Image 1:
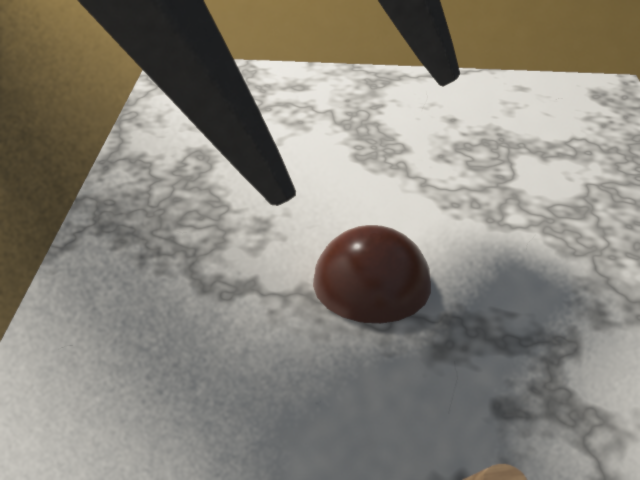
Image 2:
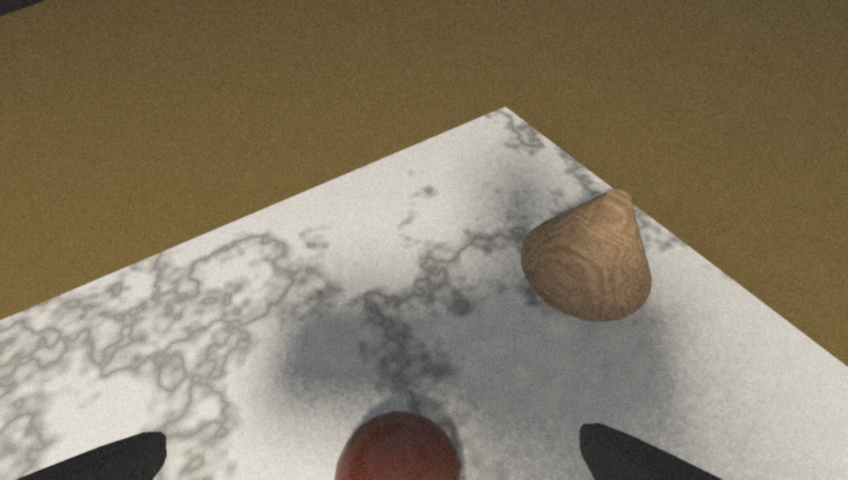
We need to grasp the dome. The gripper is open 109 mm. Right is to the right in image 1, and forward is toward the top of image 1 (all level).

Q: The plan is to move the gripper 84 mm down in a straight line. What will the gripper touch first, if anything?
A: The table
